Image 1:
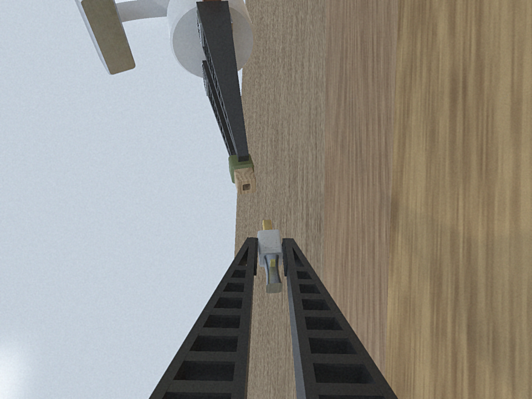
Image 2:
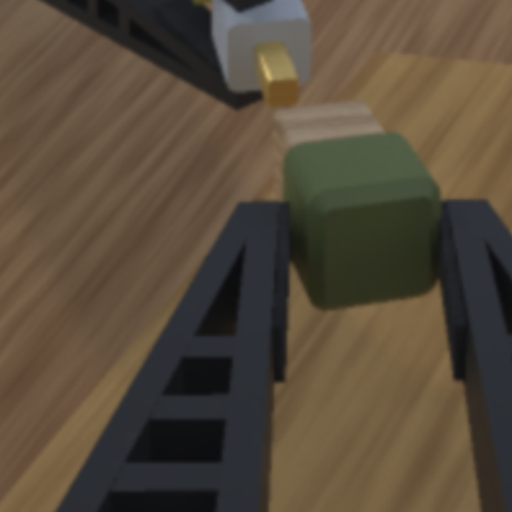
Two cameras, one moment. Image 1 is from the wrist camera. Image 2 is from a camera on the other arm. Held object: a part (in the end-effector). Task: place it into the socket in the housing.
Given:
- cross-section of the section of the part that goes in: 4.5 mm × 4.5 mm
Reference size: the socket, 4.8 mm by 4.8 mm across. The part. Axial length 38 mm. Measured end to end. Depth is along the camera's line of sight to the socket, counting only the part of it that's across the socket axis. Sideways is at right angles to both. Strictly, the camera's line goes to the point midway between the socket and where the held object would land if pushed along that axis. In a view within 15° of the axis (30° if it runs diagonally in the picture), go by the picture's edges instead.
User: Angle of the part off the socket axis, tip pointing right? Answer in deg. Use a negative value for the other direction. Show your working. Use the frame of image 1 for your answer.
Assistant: Tip at (266, 222)
30 mm back along its center line: (272, 273)
If it were straight, that would be at (282, 270)
The difference has a component of 10.0 px left
At about 2.18 px/mm, that's 10.0 / 2.18 = 4.6 mm
Its back end leans asin(4.6 / 30) = 9° that way, so its tip points right
So: 9

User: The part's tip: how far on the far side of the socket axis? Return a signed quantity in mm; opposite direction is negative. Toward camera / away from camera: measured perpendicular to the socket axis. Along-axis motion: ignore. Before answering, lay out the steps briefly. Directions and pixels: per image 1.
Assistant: Image 1: tip at (266, 222), socket at (246, 187)
Image 2: tip at (283, 92), socket at (319, 146)
Let g be the gap along the axis, d the offset away from image 1's camera, and s the offset to the right in image 1
s ≈ 4.8 mm
In image 1 it looks 20.5 mm out along the axis: 0.69 g + 0.72 d - 0.01 s = 20.5
In image 2 it looks 8.5 mm out along the axis: 0.5 g - 0.53 d - 0.69 s = 8.5
Solving: g = 26.7 mm, d = 2.9 mm
So: 2.9

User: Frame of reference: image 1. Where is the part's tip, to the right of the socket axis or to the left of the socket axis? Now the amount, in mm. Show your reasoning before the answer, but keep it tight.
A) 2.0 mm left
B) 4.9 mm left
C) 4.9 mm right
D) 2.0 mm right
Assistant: Tip at (266, 222), socket at (246, 187)
Gap along the axis ≈ 26.7 mm
Pushed straight in, it lands at (255, 188)
Its miss has a component of 8.4 px right
Scale that way ≈ 1.72 px/mm
Offset = 8.4 / 1.72 = 4.9 mm
So: C
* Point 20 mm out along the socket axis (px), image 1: (254, 212)
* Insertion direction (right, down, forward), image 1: [-0.24, -0.69, 0.68]
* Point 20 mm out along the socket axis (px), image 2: (280, 77)
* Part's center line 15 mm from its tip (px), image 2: (262, 35)
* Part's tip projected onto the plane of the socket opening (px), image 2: (334, 185)
